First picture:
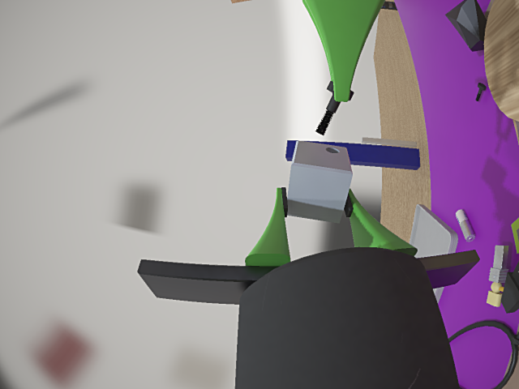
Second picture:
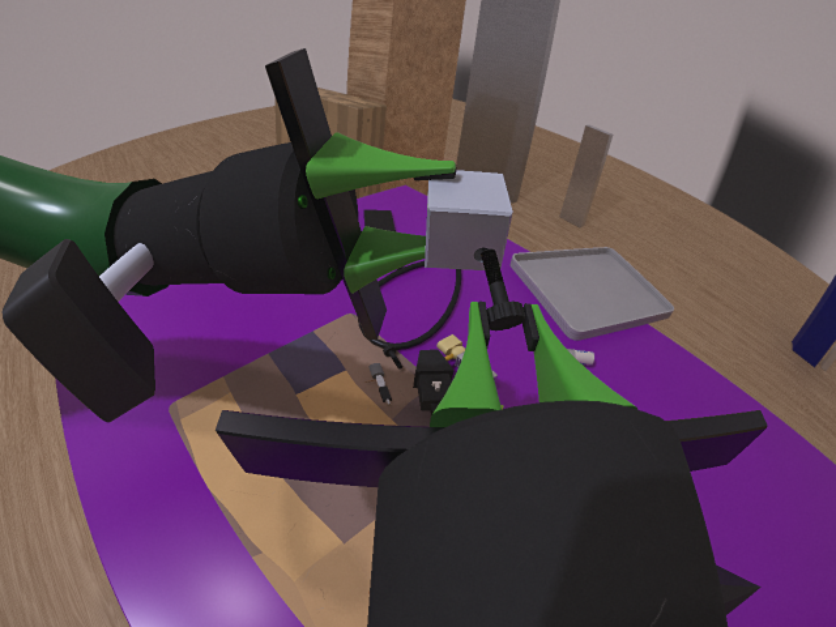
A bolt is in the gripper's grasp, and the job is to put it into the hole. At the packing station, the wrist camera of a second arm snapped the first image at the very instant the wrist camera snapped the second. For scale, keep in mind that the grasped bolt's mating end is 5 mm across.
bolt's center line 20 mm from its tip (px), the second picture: (503, 310)
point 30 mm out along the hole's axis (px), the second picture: (490, 321)
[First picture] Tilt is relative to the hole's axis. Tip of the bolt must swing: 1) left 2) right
2
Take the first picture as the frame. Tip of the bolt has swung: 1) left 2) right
1
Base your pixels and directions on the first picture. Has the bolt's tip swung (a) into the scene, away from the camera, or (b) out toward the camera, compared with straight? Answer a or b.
b
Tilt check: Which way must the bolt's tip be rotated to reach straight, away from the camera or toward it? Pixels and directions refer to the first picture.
The tip must be rotated 14° away from the camera.
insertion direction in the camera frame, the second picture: [0.04, -0.74, 0.67]
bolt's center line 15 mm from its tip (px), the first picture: (333, 104)
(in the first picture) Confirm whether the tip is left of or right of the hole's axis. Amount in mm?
left, 7 mm
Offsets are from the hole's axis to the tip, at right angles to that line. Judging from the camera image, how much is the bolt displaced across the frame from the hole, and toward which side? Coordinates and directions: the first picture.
7 mm toward the left
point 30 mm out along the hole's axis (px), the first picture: (342, 87)
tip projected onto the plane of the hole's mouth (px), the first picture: (317, 148)
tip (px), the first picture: (319, 133)
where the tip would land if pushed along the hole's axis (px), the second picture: (486, 238)
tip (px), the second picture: (488, 252)
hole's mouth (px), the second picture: (483, 255)
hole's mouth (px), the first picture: (332, 150)
